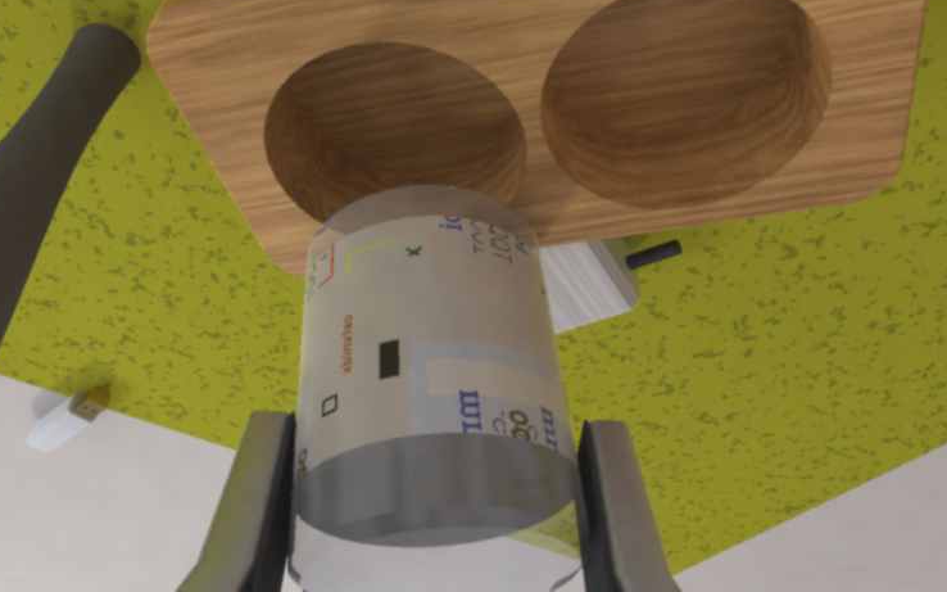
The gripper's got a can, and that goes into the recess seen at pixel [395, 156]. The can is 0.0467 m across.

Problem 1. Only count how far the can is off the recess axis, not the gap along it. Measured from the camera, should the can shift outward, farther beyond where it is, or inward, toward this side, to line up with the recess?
Inward

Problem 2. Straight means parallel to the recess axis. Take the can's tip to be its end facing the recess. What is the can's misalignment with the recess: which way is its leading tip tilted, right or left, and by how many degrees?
Left, 7 degrees

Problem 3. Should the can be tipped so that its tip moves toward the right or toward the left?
Its tip should move toward the right.

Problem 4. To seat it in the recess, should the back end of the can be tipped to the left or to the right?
left

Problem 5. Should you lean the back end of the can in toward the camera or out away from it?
toward

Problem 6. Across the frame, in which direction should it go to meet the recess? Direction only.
left

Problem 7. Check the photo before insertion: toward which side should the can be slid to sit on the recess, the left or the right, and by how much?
The left, 8.1 mm
